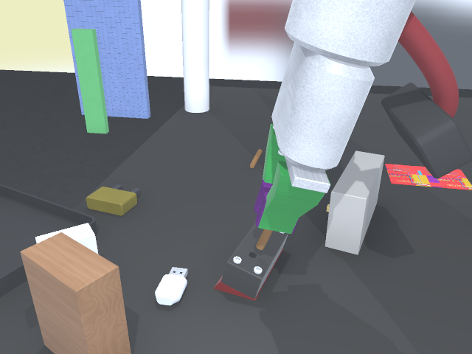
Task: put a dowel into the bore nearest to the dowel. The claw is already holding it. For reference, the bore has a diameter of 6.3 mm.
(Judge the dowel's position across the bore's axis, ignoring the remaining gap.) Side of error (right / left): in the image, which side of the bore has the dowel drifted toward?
Right

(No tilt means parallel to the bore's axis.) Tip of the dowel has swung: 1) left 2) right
1
